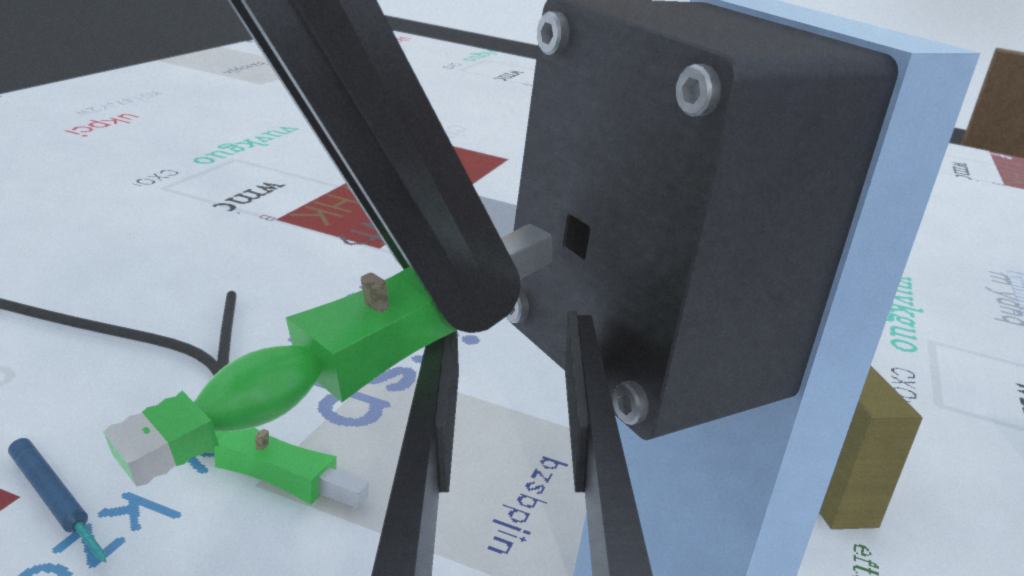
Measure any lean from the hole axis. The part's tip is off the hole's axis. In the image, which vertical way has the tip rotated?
Up
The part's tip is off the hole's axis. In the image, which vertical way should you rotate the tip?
Down
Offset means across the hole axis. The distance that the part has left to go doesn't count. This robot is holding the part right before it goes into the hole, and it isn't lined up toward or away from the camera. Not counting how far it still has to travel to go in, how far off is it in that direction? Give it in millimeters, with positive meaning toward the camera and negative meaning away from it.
-5 mm
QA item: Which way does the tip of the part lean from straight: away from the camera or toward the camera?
The tip leans 4° away from the camera.
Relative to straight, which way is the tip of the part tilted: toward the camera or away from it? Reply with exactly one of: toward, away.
away
